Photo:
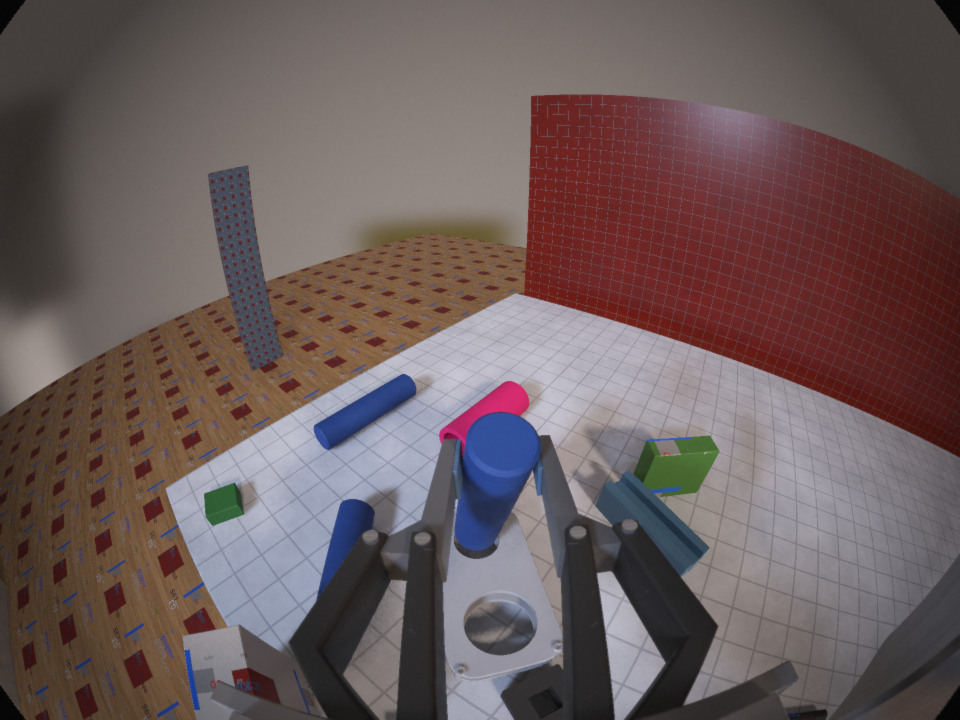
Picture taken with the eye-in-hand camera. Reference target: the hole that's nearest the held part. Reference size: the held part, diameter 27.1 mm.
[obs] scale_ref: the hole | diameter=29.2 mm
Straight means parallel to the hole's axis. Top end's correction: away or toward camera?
away

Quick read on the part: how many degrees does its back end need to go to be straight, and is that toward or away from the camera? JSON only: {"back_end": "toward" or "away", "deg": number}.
{"back_end": "away", "deg": 16}

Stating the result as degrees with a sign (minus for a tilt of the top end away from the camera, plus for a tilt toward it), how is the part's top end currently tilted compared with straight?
+16°

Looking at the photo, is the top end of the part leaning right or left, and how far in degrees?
Right, 5°

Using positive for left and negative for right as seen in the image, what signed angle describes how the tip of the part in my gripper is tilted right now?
5°

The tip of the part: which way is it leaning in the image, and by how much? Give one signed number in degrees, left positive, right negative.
5°

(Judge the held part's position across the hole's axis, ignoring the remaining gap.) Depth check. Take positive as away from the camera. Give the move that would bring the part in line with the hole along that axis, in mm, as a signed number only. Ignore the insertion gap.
-2

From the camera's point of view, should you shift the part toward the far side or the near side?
The near side
